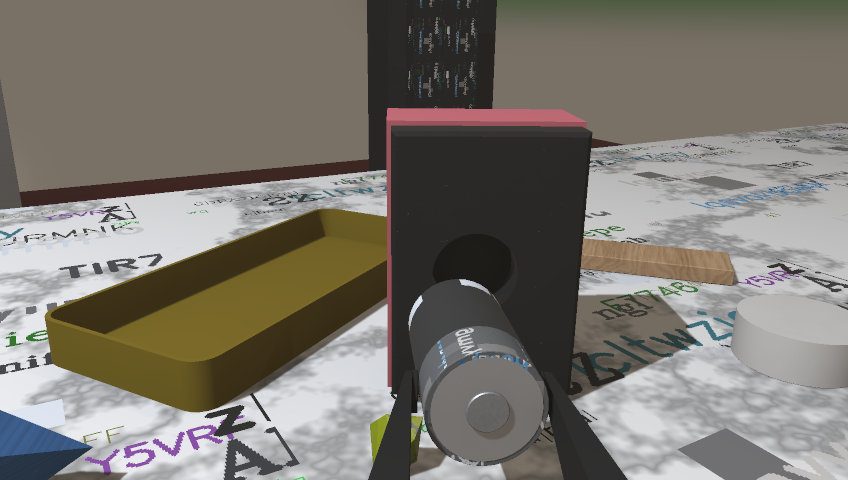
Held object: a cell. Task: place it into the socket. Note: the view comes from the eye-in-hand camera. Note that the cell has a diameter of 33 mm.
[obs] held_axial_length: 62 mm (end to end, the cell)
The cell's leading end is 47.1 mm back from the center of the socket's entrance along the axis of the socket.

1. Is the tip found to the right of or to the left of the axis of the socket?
left
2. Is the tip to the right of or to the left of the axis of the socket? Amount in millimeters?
left, 11.9 mm
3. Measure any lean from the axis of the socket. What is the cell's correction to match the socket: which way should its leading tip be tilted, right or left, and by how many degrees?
Right, 3 degrees
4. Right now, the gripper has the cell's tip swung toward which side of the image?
Left
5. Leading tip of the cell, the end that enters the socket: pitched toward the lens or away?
Away
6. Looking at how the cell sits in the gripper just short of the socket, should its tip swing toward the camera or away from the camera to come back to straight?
Its tip should swing 2° toward the camera.
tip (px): [455, 324]
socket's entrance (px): [475, 274]
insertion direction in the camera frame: [-0.04, -0.30, 0.95]
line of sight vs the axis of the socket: 22 degrees
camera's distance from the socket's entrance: 28.0 cm
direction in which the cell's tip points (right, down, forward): [-0.09, -0.25, 0.96]
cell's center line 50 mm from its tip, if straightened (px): [471, 400]
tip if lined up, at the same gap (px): [490, 322]
